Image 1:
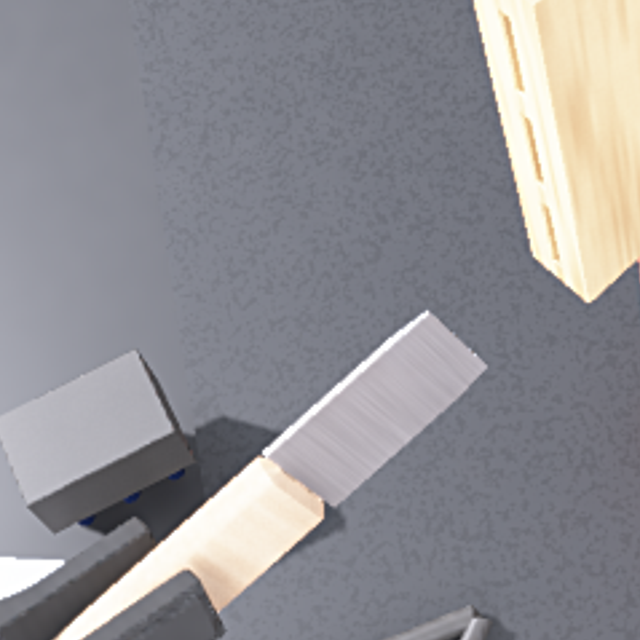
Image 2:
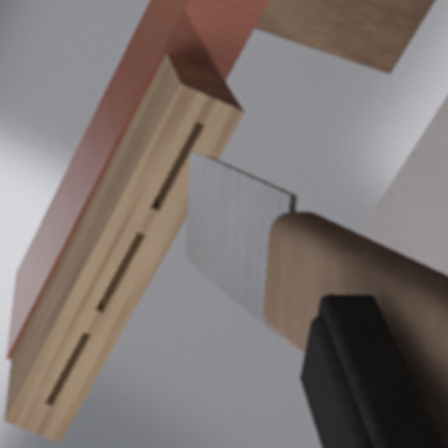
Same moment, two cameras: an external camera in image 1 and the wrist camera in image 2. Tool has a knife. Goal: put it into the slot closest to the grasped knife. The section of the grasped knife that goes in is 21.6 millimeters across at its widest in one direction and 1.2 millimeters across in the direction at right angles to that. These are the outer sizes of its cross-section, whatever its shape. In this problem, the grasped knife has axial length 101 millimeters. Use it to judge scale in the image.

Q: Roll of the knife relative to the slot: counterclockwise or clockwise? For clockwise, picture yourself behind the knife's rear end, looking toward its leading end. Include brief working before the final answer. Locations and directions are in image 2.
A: Across its leading end, its midline runs from (186, 254) to (192, 154)
Matched to the slot, that would run from (169, 251) to (209, 157)
So it's rolled about 21° counterclockwise
So: Counterclockwise

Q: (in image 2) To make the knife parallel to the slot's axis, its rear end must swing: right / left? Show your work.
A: Leading end at (189, 204)
50 mm back along its center line: (327, 291)
If it were straight, that would be at (239, 359)
The difference has a component of 104.9 px right
At about 7.54 px/mm, that's 104.9 / 7.54 = 13.9 mm
Its rear end leans asin(13.9 / 50) = 16° that way, so its leading end points left
So: Left

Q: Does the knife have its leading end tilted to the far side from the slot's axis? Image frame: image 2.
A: Yes

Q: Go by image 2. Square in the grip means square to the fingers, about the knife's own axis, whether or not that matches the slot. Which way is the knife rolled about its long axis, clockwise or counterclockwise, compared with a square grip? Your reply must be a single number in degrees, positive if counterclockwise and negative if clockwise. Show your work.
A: Across its leading end, its midline runs from (186, 254) to (192, 154)
Square in the fingers, that would run from (188, 254) to (190, 154)
So it's rolled about 2° clockwise
So: -2

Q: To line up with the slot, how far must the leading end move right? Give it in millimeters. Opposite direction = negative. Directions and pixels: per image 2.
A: 0.1

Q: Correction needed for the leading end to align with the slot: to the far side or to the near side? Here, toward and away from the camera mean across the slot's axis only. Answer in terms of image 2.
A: Far side

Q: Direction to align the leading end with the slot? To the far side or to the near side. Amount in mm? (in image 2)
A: 3.1 mm to the far side
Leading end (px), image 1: (458, 339)
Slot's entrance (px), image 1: (550, 234)
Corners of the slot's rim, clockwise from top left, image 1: (540, 201), (548, 208), (560, 266), (553, 260)
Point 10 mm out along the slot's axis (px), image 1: (512, 269)
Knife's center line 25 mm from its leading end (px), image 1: (357, 429)
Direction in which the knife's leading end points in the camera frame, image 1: [0.75, -0.67, 0.02]
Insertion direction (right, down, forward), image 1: [0.69, -0.65, 0.32]
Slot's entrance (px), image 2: (177, 166)
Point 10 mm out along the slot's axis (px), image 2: (183, 184)
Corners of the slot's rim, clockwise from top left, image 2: (196, 121), (205, 125), (159, 210), (151, 206)
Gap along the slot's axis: 26.2 mm
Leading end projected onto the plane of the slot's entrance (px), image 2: (173, 155)
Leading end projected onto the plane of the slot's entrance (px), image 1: (559, 247)

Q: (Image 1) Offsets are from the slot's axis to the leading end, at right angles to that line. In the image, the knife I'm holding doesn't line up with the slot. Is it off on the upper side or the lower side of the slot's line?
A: lower

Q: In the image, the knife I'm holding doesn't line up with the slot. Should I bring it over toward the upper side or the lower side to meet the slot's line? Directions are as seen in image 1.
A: upper
